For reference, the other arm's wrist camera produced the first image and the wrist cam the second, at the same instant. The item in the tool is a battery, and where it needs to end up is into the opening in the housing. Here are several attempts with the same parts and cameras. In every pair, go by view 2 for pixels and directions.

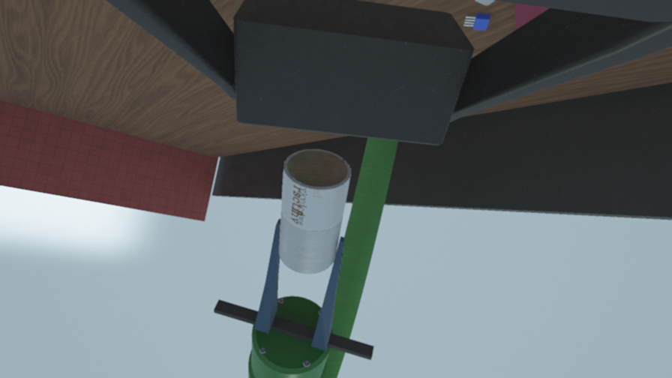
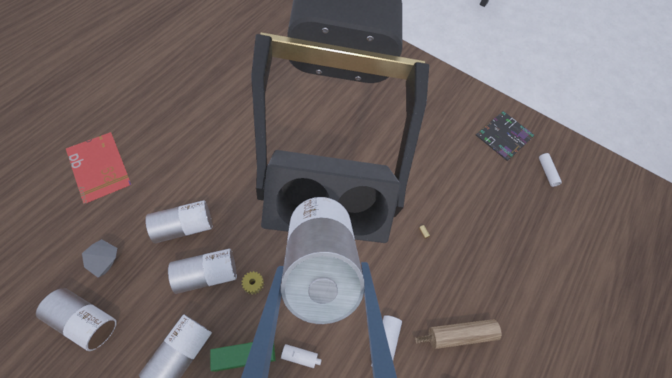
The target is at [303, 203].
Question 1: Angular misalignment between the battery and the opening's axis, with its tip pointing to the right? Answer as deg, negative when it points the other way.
0
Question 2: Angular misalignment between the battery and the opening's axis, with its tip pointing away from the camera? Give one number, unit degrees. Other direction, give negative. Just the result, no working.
0
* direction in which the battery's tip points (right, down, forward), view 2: [-0.06, -0.32, 0.94]
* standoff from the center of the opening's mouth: 32.3 mm

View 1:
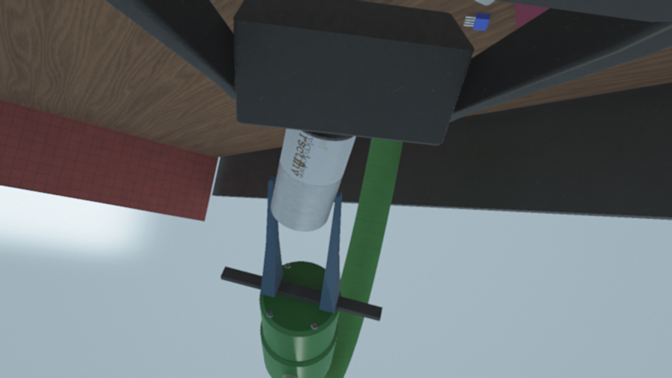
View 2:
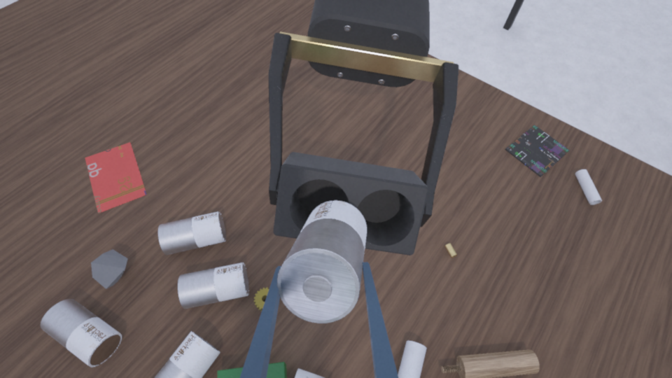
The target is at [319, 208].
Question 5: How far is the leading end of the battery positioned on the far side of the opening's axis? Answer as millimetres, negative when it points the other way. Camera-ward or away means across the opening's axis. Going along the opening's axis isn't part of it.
7.9
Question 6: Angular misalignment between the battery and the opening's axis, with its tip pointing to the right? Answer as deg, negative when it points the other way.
7
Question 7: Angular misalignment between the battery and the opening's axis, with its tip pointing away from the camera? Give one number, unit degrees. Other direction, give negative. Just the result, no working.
-1
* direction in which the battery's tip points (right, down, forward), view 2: [0.12, -0.28, 0.95]
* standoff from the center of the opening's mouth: 10.0 mm

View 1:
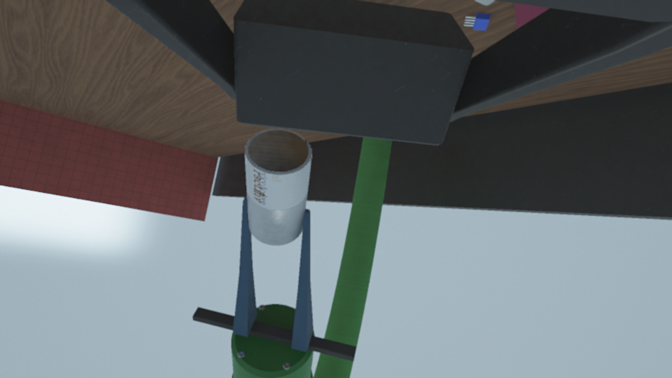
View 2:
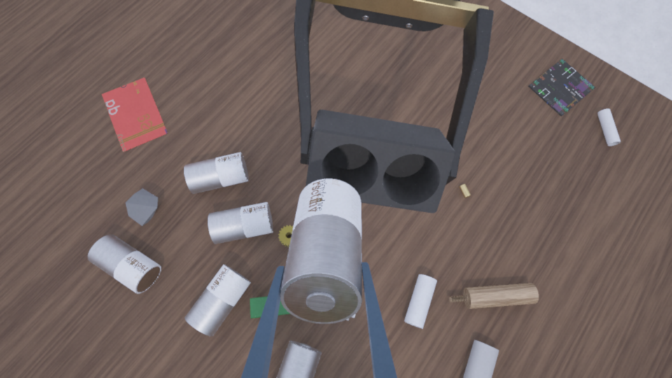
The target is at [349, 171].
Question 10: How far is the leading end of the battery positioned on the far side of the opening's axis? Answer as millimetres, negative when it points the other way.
5.3
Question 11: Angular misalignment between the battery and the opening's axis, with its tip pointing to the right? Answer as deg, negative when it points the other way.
2
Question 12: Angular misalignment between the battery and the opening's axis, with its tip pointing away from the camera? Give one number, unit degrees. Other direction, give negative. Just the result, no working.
-9
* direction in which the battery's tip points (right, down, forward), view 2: [0.04, -0.60, 0.80]
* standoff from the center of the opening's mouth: 29.9 mm

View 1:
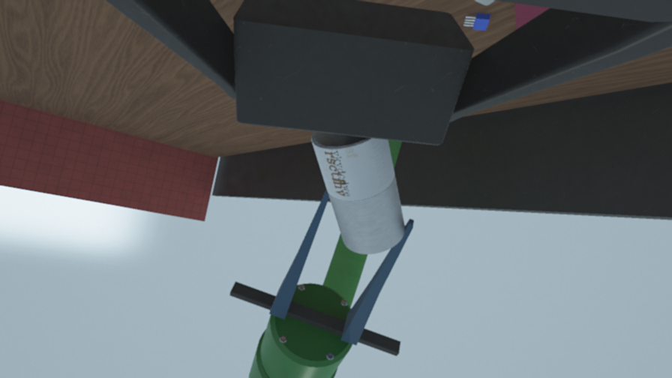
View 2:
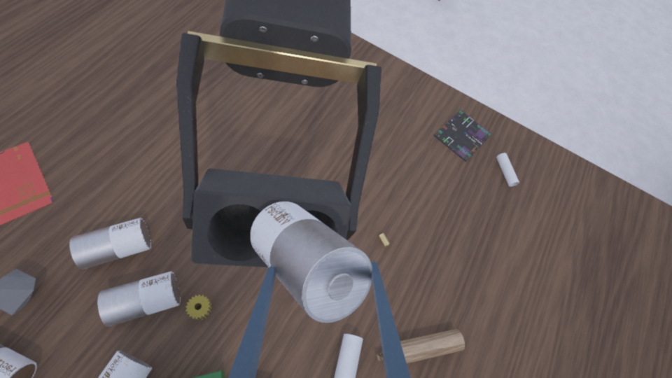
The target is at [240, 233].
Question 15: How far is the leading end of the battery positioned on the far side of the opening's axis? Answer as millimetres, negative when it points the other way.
-5.5
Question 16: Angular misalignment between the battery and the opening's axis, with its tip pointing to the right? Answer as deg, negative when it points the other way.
-21
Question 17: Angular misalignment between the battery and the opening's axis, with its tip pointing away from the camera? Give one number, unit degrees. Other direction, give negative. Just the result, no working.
5
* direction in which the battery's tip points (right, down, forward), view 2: [-0.51, -0.27, 0.81]
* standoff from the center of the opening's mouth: 6.0 mm

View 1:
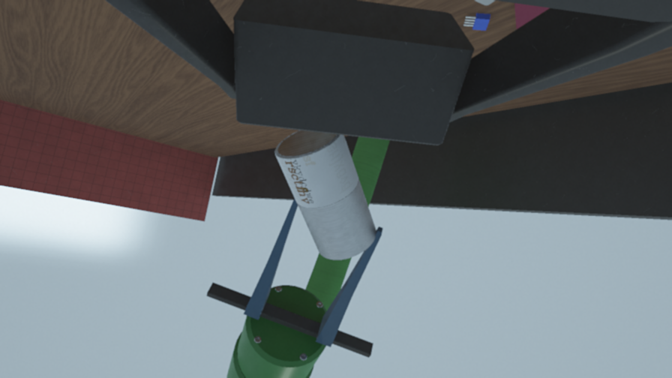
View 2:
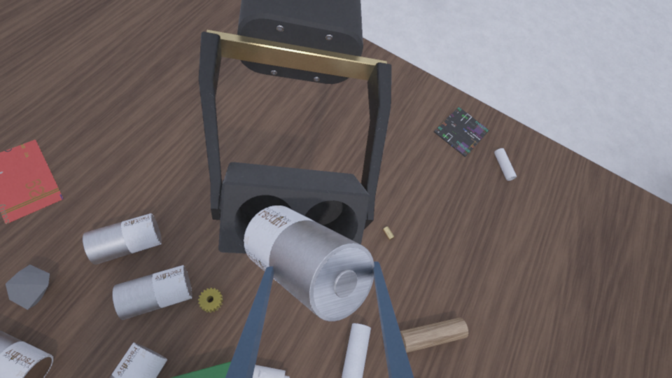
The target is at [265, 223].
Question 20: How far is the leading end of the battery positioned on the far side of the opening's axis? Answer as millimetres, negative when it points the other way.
-0.3
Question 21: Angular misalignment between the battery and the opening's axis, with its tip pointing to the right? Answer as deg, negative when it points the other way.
-26
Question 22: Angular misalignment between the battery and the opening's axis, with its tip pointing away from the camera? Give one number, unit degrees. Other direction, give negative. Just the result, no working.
5
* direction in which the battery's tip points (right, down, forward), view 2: [-0.60, -0.21, 0.77]
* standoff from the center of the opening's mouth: 17.1 mm
